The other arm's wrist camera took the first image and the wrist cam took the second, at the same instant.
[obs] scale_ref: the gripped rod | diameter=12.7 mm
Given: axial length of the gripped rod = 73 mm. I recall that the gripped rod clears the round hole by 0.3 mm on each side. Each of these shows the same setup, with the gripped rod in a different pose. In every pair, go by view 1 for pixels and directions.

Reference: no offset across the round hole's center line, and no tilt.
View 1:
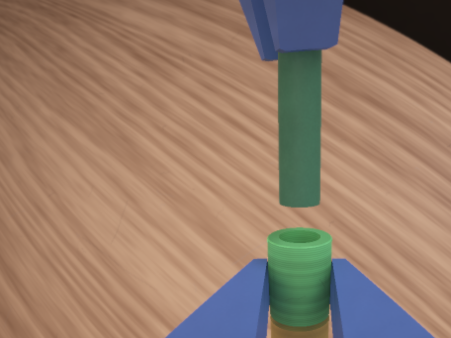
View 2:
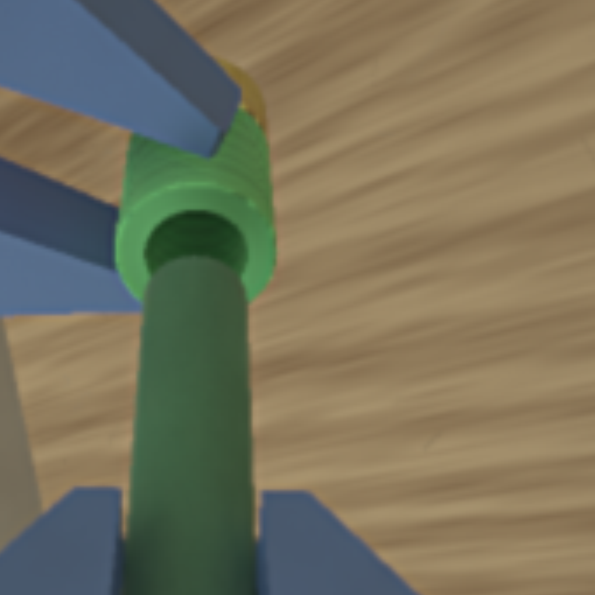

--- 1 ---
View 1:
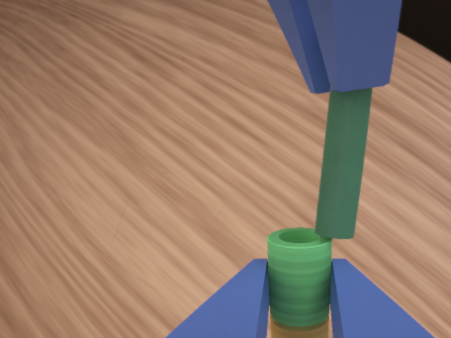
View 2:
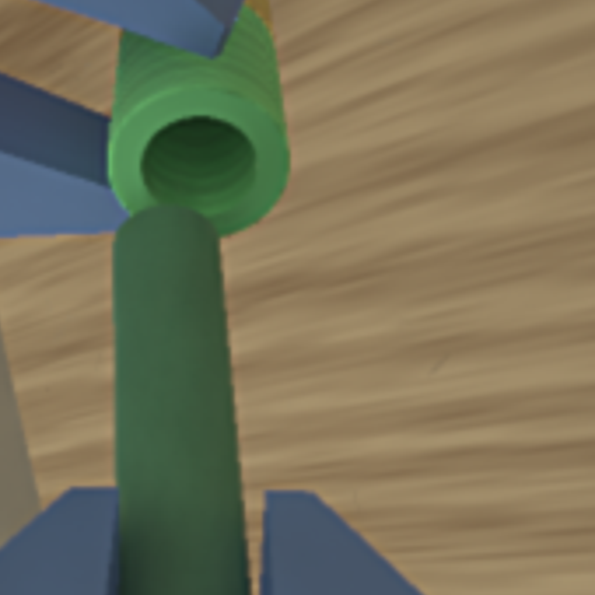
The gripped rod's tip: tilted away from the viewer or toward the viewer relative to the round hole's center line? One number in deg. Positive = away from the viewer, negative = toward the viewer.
-5
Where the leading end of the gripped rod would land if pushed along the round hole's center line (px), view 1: (334, 236)
